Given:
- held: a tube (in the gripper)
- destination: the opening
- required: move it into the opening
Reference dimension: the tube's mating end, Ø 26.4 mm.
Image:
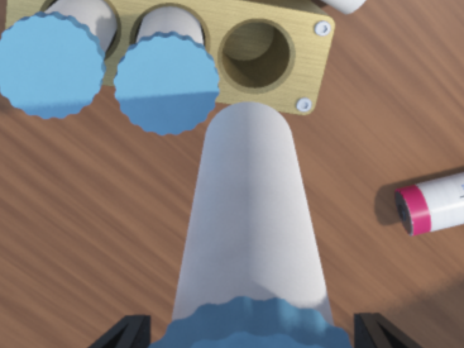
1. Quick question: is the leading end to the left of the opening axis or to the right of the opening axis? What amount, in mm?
Left, 13.1 mm
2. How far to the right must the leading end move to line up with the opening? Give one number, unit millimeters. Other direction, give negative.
13.1
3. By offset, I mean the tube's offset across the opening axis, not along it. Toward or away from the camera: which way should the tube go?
Toward the camera
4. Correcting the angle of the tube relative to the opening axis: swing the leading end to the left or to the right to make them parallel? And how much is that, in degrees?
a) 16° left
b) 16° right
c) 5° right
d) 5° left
d
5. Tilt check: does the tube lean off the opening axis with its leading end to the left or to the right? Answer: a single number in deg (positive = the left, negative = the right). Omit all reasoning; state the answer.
-5
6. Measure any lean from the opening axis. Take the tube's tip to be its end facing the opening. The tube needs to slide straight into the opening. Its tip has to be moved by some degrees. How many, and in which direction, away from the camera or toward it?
5 degrees, toward the camera.
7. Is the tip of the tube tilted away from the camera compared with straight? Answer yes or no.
yes
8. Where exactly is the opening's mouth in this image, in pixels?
(256,57)
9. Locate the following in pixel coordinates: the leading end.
(248,142)
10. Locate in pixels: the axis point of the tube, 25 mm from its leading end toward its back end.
(249,178)
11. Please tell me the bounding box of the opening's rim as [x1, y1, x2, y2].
[222, 22, 290, 89]
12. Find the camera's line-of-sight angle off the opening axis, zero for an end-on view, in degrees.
18°
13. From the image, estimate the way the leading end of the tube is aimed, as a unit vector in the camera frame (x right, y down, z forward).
[0.02, -0.26, 0.96]
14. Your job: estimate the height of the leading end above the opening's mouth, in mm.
69.0 mm
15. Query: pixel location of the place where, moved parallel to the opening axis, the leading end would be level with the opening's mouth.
(229,73)
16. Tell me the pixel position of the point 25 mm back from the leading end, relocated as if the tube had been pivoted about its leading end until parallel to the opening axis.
(259,182)
